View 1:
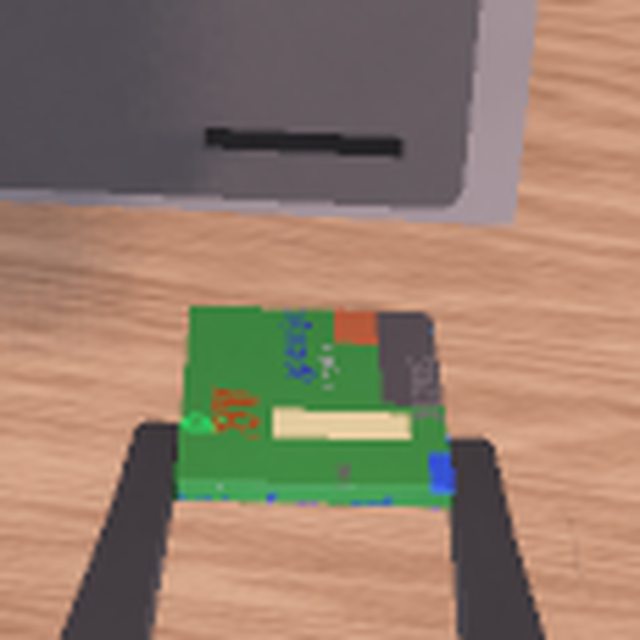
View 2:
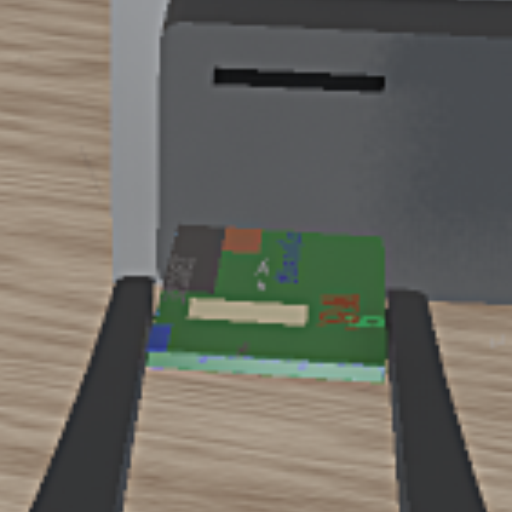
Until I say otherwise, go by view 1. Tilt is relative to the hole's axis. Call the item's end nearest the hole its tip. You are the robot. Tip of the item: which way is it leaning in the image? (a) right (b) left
b
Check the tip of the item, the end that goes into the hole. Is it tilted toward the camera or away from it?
Toward the camera
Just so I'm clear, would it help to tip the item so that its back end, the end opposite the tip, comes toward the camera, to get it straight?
Yes
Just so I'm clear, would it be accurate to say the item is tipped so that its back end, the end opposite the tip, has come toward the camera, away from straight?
No
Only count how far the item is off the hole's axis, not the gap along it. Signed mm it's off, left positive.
-1.9 mm
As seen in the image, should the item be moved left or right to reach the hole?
Left
